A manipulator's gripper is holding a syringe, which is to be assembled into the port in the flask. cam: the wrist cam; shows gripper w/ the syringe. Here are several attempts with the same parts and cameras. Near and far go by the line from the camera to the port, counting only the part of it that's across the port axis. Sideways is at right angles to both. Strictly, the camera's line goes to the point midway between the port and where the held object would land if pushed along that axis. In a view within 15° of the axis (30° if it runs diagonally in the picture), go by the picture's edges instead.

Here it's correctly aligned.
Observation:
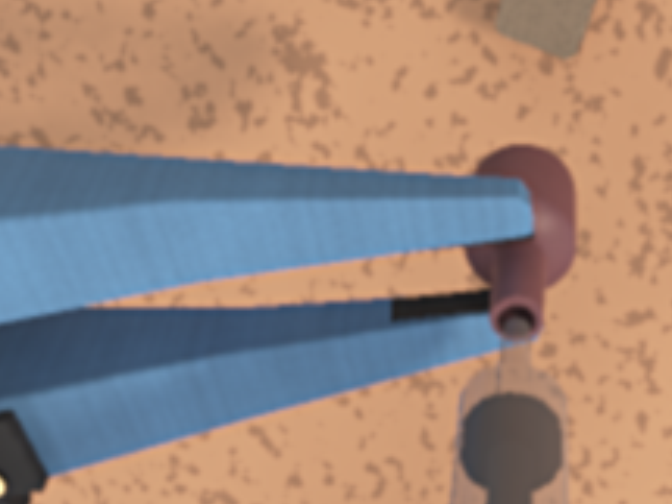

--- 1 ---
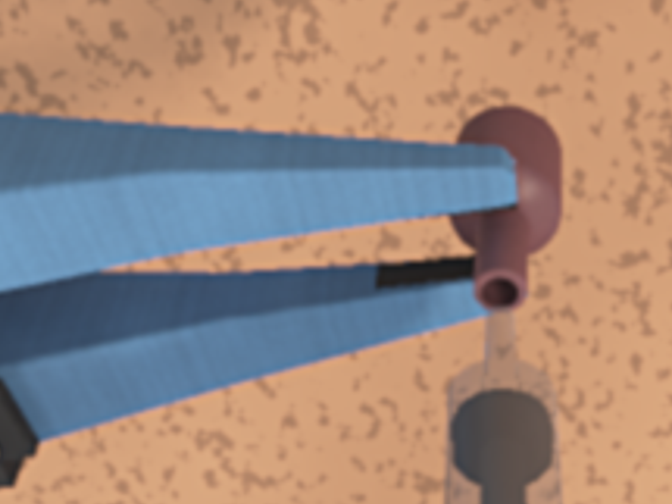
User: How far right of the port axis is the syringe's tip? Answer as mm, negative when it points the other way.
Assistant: 0.2
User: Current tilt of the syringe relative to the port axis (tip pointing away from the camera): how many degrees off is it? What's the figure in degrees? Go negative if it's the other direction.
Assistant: 1
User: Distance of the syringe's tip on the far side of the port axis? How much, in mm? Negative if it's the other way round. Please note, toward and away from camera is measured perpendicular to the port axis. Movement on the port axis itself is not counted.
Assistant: -0.1
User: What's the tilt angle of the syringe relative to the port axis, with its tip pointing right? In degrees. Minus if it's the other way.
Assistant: -3
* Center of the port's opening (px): [500, 293]

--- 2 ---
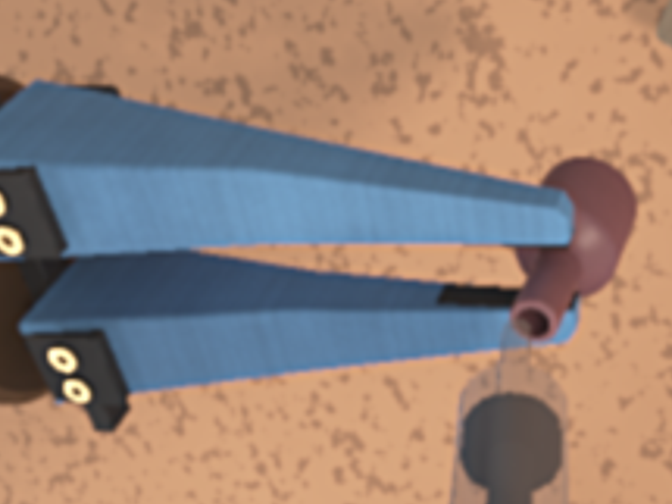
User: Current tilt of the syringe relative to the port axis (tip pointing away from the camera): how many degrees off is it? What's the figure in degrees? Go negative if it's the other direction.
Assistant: 6
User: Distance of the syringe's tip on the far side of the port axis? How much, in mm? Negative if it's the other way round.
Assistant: -8.4
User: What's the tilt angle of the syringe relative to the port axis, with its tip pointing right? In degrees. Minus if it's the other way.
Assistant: -13
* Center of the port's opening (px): [533, 322]

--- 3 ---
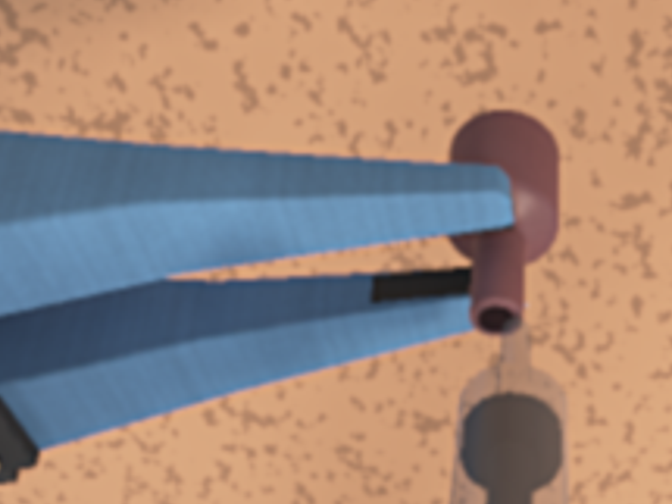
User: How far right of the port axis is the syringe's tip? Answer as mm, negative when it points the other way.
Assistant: 3.4
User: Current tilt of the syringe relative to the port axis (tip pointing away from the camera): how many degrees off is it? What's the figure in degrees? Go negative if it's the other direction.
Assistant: 11
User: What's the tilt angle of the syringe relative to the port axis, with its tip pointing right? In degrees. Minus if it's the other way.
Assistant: 0
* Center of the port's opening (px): [496, 319]

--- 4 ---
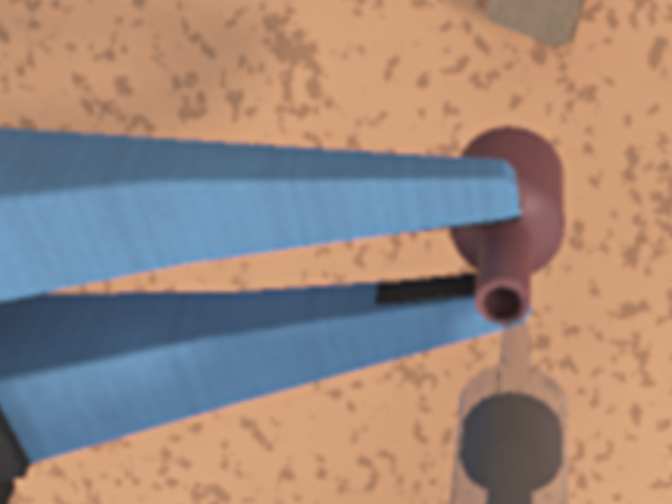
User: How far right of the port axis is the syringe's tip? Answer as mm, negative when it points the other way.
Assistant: 2.5
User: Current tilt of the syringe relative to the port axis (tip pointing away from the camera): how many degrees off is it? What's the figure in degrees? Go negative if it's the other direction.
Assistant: 0
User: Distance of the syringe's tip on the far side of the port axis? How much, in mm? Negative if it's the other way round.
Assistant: 3.4
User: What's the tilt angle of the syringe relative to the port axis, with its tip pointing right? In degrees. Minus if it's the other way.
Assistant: 0
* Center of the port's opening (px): [502, 303]
